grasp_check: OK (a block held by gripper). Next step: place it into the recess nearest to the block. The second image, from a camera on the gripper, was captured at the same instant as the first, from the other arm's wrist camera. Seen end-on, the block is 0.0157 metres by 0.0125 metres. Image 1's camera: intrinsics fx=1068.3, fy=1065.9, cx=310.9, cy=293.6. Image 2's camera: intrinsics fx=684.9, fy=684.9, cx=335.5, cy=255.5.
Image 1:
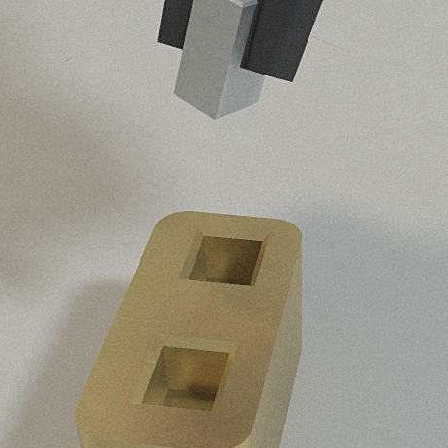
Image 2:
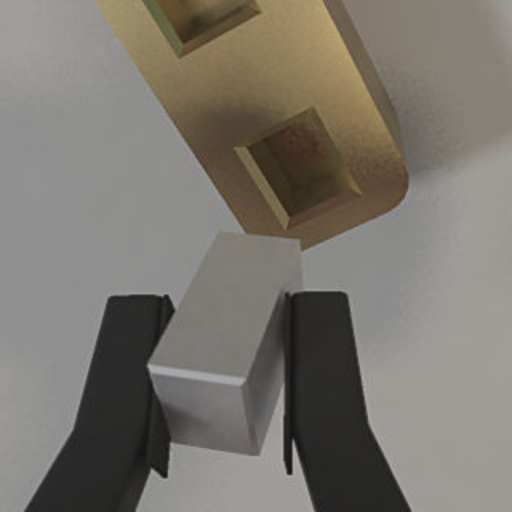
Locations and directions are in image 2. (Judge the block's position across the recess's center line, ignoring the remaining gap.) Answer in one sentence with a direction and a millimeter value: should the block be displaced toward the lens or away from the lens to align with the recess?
It should be displaced 2 mm away from the lens.
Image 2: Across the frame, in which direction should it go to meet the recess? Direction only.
right
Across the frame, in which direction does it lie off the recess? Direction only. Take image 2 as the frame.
left
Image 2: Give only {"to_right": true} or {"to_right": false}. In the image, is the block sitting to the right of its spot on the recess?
{"to_right": false}
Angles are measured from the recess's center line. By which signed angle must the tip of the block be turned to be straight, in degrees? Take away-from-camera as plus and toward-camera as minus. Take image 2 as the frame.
+13°
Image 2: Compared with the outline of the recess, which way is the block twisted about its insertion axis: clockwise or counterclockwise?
It's twisted clockwise.
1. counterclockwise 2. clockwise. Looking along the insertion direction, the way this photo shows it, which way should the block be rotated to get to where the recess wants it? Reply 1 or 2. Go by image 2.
1
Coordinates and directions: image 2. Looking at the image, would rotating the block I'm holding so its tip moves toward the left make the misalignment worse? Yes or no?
No
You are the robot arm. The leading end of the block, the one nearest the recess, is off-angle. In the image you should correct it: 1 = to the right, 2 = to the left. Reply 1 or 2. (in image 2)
2
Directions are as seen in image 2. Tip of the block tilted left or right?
Right
